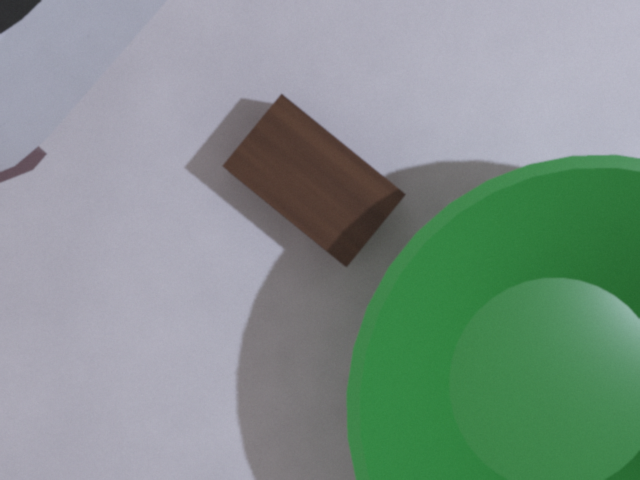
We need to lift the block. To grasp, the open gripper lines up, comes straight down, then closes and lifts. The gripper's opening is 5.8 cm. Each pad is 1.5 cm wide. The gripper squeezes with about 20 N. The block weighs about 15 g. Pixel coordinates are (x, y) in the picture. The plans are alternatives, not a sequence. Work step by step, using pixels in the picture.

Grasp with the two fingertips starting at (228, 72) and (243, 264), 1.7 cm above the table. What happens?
Way in: clear.
The fingers overlap it by 0.2 cm from their tips.
They meet a corner or a slope.
That's too steep for friction to hold.
Answer: It slips out as the fingers close.

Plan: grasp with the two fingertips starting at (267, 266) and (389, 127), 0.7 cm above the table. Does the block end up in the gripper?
Way in: clear.
The fingers overlap it by 1.2 cm from their tips.
Width at the pads: 2.8 cm
Once gripped, the pads press on it head-on.
Weight: about 15 g
Center of mass: (314, 183), 0.6 cm horizontally from the middle of where it's gripped
The pads can hold that.
Answer: Yes.

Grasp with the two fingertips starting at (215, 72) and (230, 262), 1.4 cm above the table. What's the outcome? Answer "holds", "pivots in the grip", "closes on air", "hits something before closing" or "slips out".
Way in: clear.
The fingers overlap it by 0.5 cm from their tips.
They meet a corner or a slope.
That's too steep for friction to hold.
Answer: slips out
